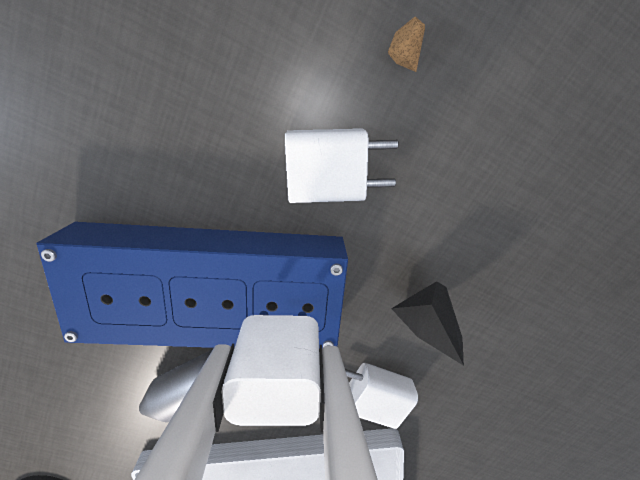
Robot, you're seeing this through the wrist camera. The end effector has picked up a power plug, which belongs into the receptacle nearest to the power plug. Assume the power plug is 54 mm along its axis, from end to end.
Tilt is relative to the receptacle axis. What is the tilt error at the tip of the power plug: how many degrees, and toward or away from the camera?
2° away from the camera
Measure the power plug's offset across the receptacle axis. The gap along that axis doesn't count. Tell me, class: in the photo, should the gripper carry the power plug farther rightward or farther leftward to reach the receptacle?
It should carry it farther rightward.
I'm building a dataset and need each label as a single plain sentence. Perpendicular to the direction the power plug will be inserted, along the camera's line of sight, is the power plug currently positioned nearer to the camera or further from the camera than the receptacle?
It is positioned nearer to the camera.
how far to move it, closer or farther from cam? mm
farther, 3 mm
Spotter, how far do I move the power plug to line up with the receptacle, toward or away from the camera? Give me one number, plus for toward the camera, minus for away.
-3 mm
